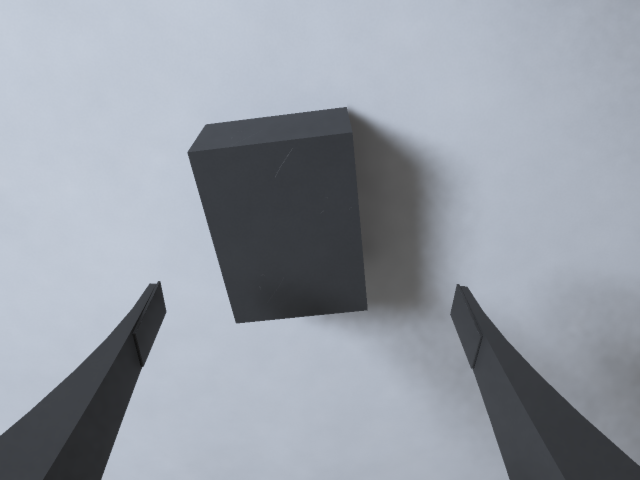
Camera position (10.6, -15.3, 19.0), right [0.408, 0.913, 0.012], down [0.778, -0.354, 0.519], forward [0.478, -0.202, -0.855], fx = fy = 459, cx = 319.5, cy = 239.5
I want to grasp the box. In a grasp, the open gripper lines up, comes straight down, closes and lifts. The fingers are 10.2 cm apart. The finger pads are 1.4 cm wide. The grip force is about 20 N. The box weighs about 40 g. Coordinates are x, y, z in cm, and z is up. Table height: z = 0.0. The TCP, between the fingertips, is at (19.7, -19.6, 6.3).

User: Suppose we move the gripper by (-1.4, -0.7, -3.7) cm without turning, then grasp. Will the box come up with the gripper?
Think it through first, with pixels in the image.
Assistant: Open fingertips: (154, 221) and (403, 224)
Their height above the table: 2.5 cm
Way in: clear.
The fingers overlap it by 0.8 cm from their tips.
Width at the pads: 6.1 cm
Once gripped, the pads press on it about 10° from head-on.
Weight: about 40 g
Center of mass: (288, 219), 0.4 cm horizontally from the middle of where it's gripped
The pads can hold that.
Answer: Yes.

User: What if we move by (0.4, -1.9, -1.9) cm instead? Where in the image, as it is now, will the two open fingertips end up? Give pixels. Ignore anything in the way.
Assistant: (142, 290) and (396, 292)

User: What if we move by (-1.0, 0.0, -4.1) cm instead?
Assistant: (177, 217) and (421, 220)

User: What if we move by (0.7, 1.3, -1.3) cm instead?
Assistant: (212, 277) and (481, 280)

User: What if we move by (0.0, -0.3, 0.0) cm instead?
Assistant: (157, 299) and (446, 301)

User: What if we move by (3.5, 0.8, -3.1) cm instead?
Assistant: (245, 303) and (474, 305)

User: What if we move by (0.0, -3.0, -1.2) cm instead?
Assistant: (106, 302) and (370, 305)

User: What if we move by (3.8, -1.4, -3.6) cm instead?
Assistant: (207, 316) and (426, 318)

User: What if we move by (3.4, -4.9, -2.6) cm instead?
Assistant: (131, 350) and (355, 351)
